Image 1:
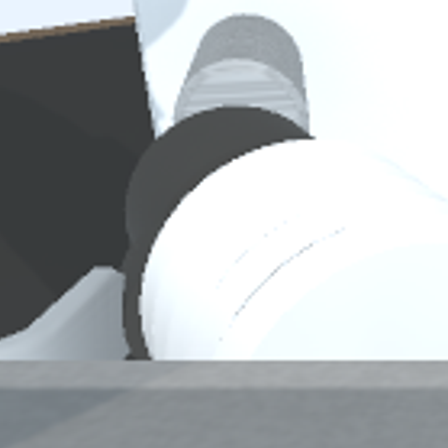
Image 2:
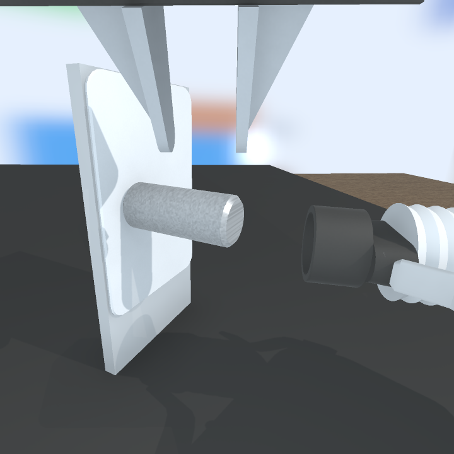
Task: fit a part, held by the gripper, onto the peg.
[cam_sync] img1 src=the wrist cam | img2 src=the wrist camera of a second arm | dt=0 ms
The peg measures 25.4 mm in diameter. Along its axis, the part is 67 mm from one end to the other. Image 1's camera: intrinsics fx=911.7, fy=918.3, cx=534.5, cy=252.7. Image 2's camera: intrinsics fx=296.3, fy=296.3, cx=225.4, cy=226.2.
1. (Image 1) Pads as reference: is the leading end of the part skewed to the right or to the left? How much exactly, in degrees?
left, 32 degrees

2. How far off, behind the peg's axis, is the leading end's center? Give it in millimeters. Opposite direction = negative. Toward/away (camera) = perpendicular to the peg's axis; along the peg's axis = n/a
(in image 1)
3.7
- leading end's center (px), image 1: [235, 206]
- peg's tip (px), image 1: [242, 127]
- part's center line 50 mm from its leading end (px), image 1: [348, 341]
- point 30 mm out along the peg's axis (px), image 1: [236, 176]
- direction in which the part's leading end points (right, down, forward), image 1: [-0.52, -0.36, 0.77]
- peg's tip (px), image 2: [235, 222]
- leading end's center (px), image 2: [307, 243]
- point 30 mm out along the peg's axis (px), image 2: [298, 233]
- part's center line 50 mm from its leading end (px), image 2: [430, 255]
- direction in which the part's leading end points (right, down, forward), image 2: [-0.99, -0.09, 0.11]
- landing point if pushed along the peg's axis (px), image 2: [234, 229]
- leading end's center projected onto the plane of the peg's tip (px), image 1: [242, 146]

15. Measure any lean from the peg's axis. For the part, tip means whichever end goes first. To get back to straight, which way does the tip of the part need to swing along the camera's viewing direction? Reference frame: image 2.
Away from the camera
